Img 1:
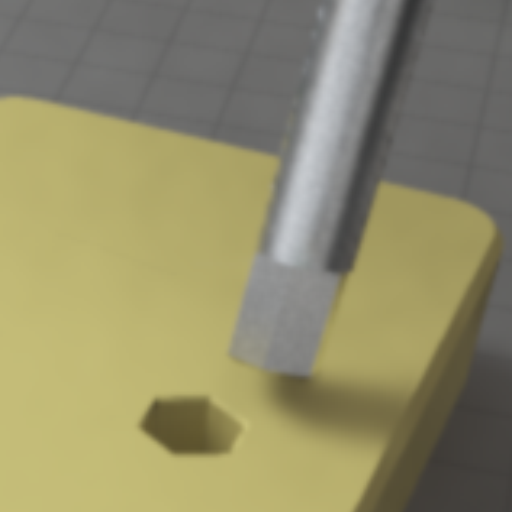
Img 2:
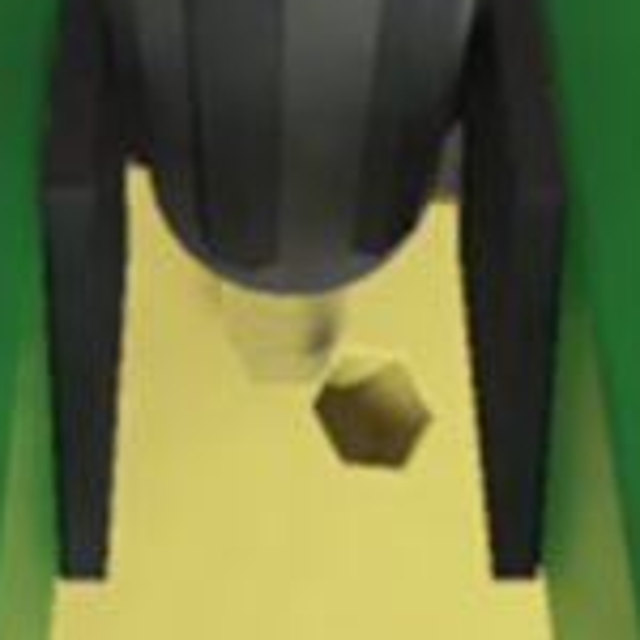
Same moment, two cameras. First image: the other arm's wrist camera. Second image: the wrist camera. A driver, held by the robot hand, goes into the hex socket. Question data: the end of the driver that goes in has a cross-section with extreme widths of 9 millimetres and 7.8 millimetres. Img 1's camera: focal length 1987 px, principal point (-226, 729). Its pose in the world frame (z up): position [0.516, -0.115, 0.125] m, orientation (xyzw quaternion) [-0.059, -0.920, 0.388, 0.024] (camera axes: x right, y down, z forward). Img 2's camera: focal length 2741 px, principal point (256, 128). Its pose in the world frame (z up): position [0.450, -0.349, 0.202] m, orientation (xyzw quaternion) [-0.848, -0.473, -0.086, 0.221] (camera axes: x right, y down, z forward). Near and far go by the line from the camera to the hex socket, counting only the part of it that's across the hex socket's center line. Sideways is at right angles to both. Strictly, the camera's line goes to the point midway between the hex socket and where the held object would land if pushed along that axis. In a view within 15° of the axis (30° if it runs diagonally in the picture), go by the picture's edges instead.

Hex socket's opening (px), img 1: (193, 424)
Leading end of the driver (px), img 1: (272, 366)
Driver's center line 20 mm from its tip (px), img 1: (336, 146)
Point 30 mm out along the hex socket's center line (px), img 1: (247, 118)
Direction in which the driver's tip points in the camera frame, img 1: [-0.17, 0.89, 0.43]
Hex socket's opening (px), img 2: (373, 408)
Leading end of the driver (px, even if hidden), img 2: (285, 333)
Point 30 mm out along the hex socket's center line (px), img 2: (554, 315)
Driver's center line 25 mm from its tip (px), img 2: (289, 235)
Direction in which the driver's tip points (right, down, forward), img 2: [0.00, 0.32, 0.95]
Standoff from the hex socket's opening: 3 mm
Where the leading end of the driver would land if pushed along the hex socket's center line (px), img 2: (271, 342)
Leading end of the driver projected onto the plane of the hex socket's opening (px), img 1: (267, 392)

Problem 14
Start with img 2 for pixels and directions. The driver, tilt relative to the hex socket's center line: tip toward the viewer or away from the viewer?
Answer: Away

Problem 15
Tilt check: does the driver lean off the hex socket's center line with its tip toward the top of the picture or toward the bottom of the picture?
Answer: Down

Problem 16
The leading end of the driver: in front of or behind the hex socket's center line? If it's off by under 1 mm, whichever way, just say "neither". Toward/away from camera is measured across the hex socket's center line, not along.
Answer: In front

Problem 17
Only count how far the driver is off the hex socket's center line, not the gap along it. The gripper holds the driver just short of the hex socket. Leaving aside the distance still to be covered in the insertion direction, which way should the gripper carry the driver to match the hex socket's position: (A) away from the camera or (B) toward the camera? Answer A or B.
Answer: A

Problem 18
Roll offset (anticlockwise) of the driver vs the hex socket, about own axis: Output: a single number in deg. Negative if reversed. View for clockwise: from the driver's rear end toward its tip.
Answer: 0

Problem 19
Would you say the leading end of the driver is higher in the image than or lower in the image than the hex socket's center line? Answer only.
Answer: Higher

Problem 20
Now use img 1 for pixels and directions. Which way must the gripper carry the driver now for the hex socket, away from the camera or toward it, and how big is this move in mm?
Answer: Toward the camera, 7 mm.

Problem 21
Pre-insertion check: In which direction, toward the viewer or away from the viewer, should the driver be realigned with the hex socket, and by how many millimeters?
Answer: Toward the viewer, 7 mm
